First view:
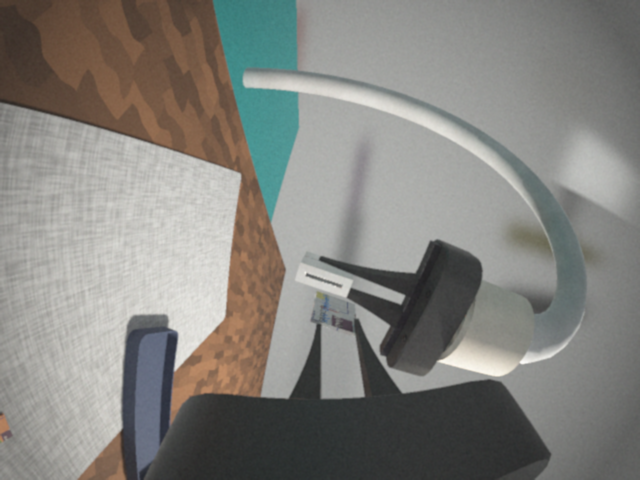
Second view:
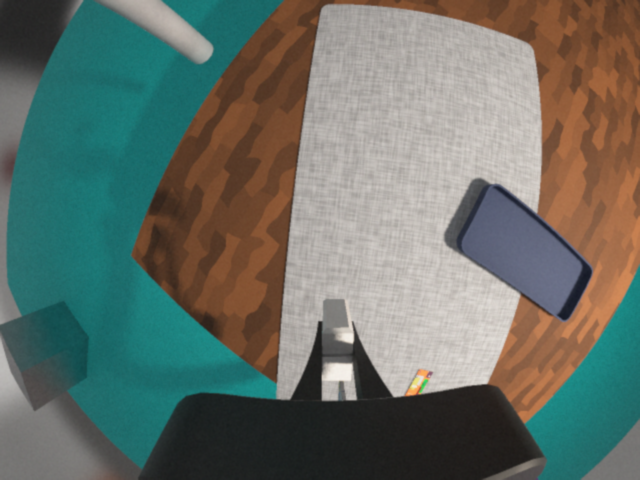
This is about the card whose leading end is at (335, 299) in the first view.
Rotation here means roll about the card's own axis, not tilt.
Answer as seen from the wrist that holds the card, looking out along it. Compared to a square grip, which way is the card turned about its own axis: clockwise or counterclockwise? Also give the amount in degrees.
Clockwise, 21.5 deg
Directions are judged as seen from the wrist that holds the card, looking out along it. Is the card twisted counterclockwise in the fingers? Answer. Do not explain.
No
